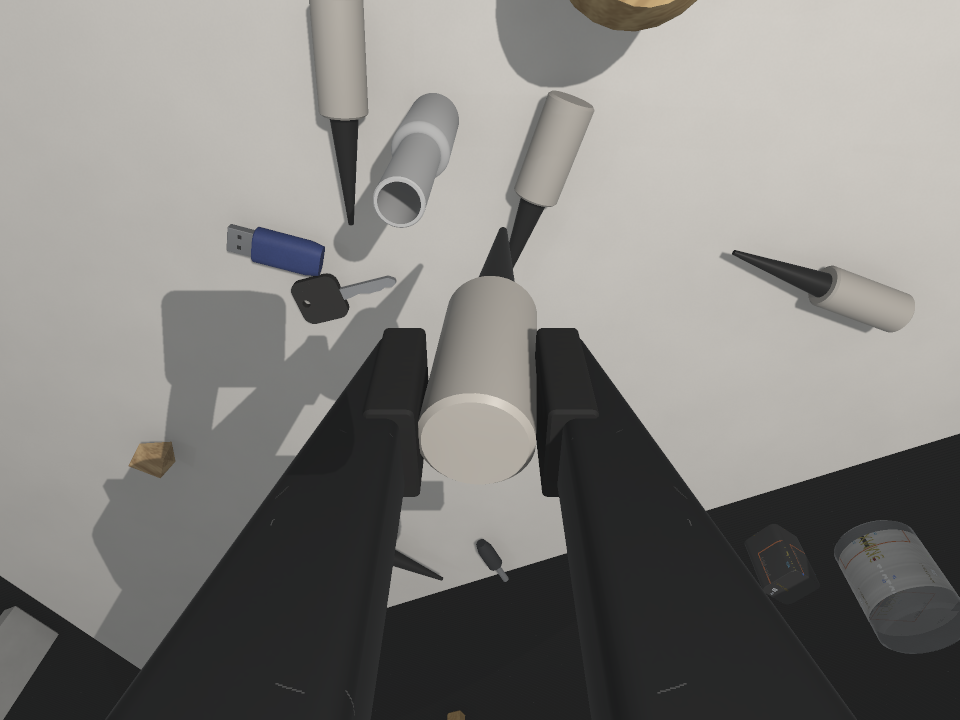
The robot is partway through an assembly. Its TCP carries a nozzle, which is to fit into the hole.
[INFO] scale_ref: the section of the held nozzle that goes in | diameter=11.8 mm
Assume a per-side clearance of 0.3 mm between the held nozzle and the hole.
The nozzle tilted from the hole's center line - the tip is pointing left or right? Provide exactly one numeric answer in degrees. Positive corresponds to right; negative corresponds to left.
3
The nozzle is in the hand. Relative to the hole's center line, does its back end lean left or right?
Left
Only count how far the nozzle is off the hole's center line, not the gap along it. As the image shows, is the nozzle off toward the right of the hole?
Yes
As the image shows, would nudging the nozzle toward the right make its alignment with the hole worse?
Yes
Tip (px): (503, 230)
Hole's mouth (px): (399, 203)
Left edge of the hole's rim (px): (377, 198)
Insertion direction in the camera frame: [0.04, -0.56, 0.83]
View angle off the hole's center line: 22°
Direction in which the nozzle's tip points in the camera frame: [0.08, -0.56, 0.83]
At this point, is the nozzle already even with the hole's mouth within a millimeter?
No
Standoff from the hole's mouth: 5 mm
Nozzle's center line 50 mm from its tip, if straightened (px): (501, 323)
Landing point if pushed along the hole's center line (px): (503, 224)
